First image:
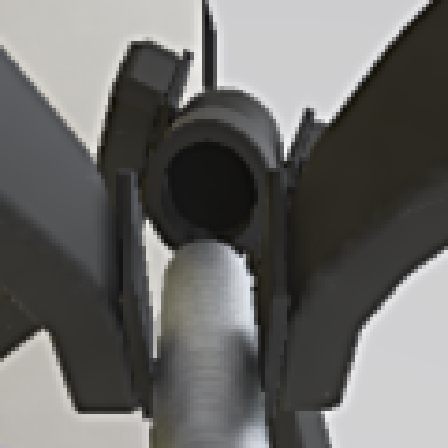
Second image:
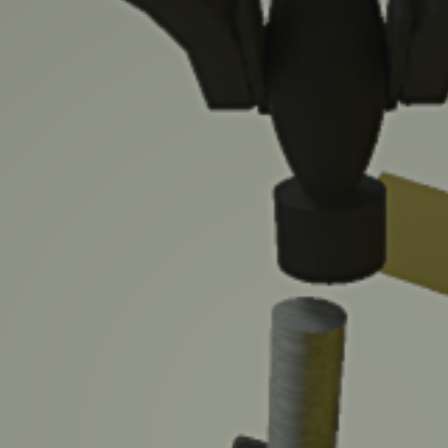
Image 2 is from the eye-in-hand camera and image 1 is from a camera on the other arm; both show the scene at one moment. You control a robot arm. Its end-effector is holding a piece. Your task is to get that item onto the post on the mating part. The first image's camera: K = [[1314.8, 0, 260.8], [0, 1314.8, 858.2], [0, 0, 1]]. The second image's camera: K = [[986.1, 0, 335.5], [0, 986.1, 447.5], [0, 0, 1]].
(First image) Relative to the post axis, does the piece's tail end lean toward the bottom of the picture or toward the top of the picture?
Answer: Down

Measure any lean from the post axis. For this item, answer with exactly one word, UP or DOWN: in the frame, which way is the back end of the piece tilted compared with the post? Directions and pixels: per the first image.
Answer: DOWN

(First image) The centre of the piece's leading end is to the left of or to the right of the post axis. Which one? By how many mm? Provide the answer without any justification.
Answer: 0.4 mm right

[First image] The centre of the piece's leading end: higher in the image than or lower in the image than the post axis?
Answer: Higher

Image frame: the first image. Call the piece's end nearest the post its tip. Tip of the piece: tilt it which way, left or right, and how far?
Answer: 5° to the right

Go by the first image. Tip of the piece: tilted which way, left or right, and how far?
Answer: 5° to the left
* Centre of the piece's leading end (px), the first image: [208, 195]
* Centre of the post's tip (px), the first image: [206, 287]
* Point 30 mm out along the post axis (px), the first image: [205, 217]
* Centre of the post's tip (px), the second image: [309, 314]
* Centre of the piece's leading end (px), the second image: [331, 262]
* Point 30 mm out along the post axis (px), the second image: [323, 46]
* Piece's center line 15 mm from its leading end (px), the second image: [328, 139]
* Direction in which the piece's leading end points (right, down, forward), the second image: [0.02, 0.82, 0.57]
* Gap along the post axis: 3.4 mm
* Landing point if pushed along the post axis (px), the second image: [330, 287]
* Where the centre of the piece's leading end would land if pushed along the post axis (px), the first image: [208, 203]

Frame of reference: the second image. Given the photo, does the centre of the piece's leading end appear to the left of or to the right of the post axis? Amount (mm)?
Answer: 2.3 mm right
